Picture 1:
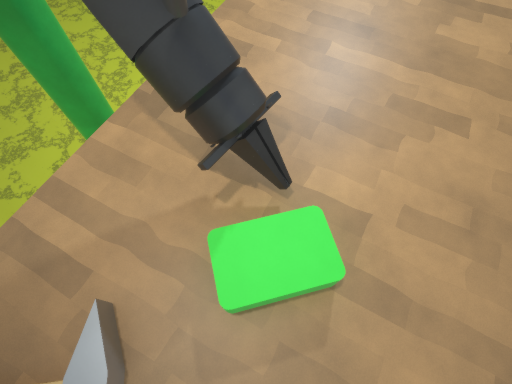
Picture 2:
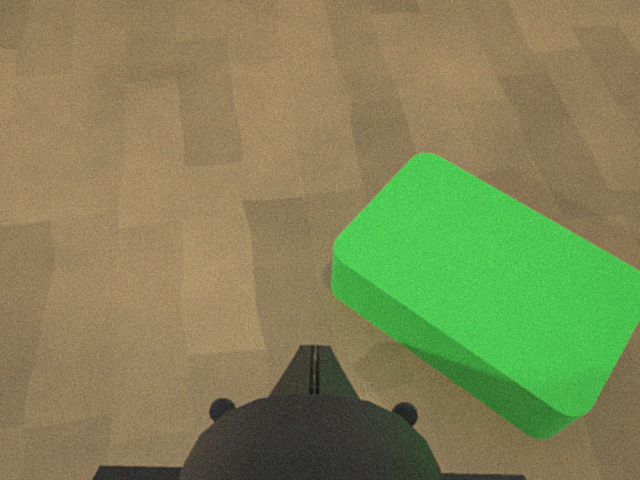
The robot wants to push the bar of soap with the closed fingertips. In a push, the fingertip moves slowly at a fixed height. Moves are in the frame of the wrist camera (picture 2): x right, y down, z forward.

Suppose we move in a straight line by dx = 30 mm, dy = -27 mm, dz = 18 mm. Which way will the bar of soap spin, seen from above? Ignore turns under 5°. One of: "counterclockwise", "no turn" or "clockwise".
clockwise

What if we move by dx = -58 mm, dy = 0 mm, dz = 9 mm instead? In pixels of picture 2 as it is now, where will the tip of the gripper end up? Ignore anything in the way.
[133, 351]

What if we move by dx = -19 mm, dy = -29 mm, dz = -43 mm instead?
[231, 266]

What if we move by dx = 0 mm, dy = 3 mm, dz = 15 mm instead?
[315, 356]

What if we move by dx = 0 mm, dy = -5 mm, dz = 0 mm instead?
[315, 340]

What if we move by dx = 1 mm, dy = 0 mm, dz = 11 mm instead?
[318, 349]
